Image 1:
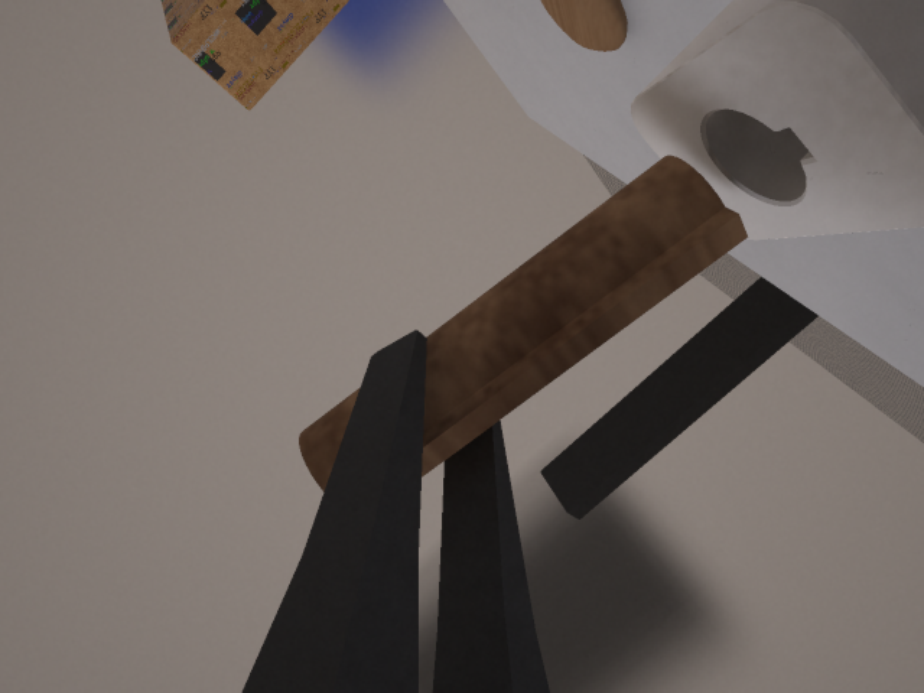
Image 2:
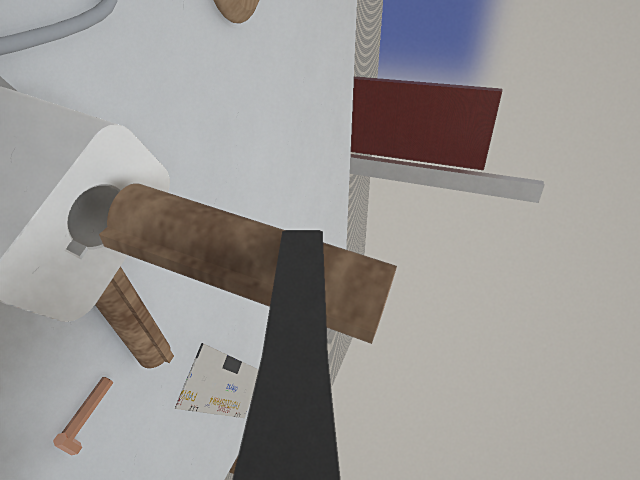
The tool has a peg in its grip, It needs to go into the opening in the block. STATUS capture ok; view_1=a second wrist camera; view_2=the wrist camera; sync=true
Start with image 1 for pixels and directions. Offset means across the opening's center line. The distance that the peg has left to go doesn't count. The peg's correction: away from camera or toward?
Toward the camera.
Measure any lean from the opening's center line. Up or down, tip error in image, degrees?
Down 8°
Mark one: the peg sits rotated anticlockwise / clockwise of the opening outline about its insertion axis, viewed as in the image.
clockwise
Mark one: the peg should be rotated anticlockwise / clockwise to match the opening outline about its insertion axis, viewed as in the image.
anticlockwise
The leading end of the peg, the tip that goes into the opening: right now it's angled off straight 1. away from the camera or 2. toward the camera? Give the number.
2
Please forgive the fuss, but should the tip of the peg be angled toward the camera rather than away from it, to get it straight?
No
